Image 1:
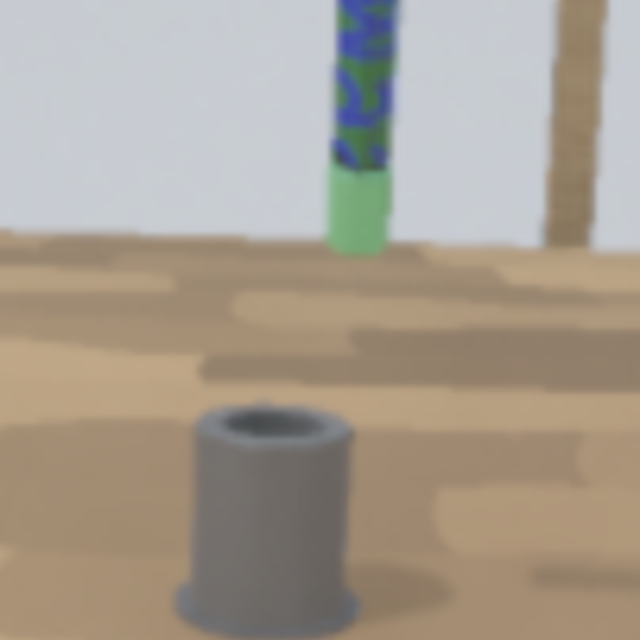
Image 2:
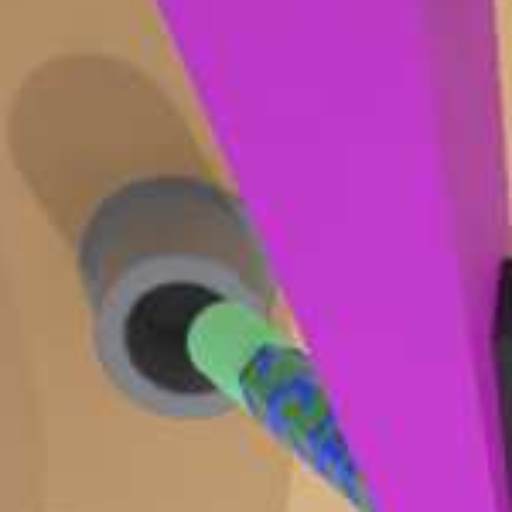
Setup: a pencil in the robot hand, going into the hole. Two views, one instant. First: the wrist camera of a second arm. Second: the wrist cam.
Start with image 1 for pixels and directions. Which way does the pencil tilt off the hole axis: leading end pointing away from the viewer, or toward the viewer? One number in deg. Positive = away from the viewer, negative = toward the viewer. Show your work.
If it were straight, the pencil would be seen about 82° from end-on
It's seen about 60° from end-on
Its tail end leans 82 - 60 = 22° toward the viewer, so its leading end points away from the viewer
So: 22

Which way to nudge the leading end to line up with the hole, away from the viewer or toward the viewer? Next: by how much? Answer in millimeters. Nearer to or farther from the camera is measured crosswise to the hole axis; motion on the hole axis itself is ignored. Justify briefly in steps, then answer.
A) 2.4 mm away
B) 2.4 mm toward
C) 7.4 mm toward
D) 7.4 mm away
Image 1: leading end at (356, 245), hole at (274, 422)
Image 2: leading end at (220, 336), hole at (185, 340)
Let g be the gap along the axis, d the offset away from image 1's camera, and s the offset to the right in image 1
s ≈ 8.7 mm
In image 1 it looks 20.7 mm out along the axis: 0.97 g + 0.26 d - 0.01 s = 20.7
In image 2 it looks 3.2 mm across the axis (right is positive): -1.0 d + 0.09 s = 3.2
Solving: g = 22.1 mm, d = -2.4 mm
So: A

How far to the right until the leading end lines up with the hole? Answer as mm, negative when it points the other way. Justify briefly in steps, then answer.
Leading end at (356, 245), hole at (274, 422)
Gap along the axis ≈ 22.2 mm
Pushed straight in, it lands at (347, 431)
Its miss has a component of 73.5 px to the right
Scale that way ≈ 8.42 px/mm
Offset = 73.5 / 8.42 = 8.7 mm
So: -8.7
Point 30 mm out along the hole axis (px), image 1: (284, 172)
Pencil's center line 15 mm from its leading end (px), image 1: (363, 128)
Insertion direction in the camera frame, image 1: [-0.04, 0.97, 0.22]
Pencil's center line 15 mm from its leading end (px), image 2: (292, 396)
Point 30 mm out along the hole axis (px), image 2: (194, 452)
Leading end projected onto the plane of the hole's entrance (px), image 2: (211, 264)
